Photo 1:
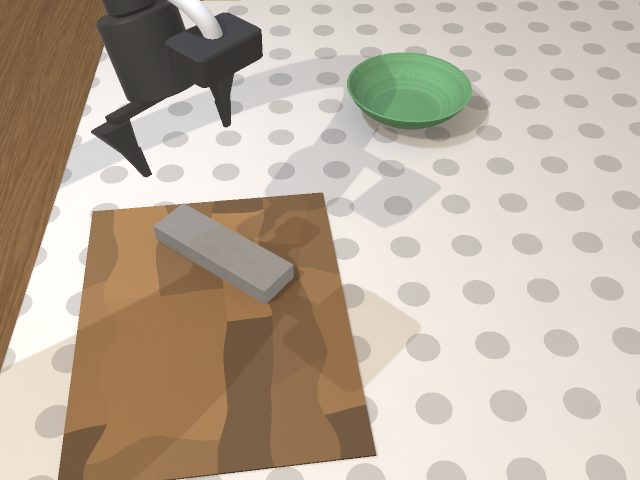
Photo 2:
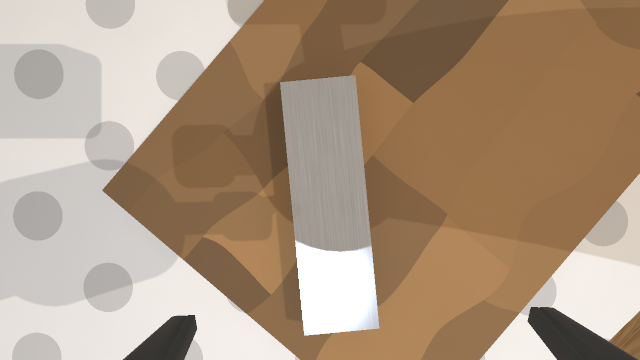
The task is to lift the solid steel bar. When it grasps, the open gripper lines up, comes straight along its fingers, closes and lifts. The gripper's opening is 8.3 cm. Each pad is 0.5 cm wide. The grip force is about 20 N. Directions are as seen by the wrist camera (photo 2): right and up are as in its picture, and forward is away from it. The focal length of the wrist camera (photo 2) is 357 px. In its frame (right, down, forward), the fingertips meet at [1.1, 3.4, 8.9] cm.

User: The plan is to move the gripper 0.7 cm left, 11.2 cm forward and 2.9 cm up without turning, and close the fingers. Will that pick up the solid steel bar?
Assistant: Yes

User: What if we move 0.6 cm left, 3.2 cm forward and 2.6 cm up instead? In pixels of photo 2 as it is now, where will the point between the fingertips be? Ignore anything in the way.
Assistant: [333, 205]

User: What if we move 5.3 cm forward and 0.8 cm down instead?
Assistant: [346, 285]
